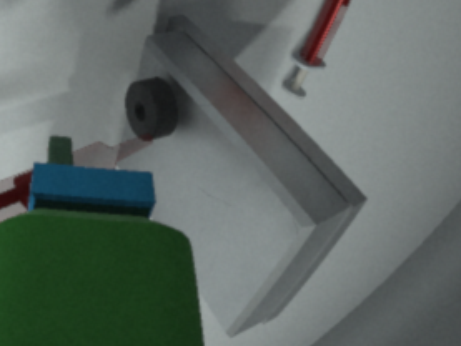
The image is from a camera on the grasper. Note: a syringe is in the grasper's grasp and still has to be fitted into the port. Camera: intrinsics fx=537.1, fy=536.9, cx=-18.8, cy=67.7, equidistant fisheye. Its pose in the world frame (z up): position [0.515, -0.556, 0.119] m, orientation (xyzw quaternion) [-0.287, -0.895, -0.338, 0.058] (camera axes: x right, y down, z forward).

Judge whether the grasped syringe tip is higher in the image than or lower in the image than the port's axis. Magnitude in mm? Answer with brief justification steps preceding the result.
Tip at (149,138), port at (139,111)
Gap along the axis ≈ 0.4 mm
Pushed straight in, it lands at (150,138)
Its miss has a component of 28.6 px down in the image
Scale that way ≈ 3.42 px/mm
Offset = 28.6 / 3.42 = 8.4 mm
So: Lower, 8.4 mm
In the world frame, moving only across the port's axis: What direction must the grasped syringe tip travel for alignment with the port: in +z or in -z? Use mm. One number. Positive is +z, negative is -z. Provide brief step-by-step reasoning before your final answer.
Move down in the image ≈ -8.3 mm, along [0.34, 0.57, 0.74]
Move away from the camera ≈ 2.5 mm, along [0.38, 0.64, -0.67]
z: -8.3 × 0.74 + 2.5 × -0.67 = -7.8 mm
So: -7.8
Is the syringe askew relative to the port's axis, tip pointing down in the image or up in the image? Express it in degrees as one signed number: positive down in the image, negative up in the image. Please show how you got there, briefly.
Tip at (149,138)
30 mm back along its center line: (59,177)
If it were straight, that would be at (55,162)
The difference has a component of 15.4 px down in the image
At about 3.71 px/mm, that's 15.4 / 3.71 = 4.2 mm
Its rear end leans asin(4.2 / 30) = 8° that way, so its tip points up in the image
So: -8
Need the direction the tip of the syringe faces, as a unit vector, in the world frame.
[-0.90, 0.43, -0.11]
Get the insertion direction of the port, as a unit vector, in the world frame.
[-0.86, 0.51, 0.00]
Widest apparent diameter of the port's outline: 21 px
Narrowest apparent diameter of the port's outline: 10 px
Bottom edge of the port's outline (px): (142,121)
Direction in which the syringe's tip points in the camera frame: [0.91, -0.29, 0.28]
